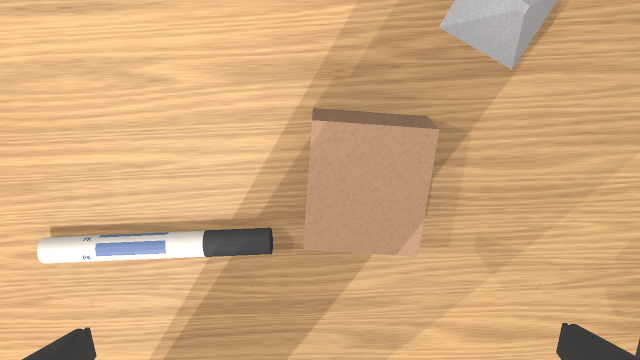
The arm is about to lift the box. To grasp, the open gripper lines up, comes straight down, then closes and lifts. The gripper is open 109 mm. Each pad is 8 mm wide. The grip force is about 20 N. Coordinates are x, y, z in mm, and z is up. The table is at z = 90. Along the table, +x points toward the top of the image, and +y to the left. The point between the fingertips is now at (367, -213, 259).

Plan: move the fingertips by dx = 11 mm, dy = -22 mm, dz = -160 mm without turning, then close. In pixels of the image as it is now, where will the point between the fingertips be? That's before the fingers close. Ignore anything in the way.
(362, 126)

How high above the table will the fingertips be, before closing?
10 mm

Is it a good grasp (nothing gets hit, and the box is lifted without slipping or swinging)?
Yes.

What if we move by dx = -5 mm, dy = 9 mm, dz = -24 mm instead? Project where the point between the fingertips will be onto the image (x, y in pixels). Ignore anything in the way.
(294, 294)
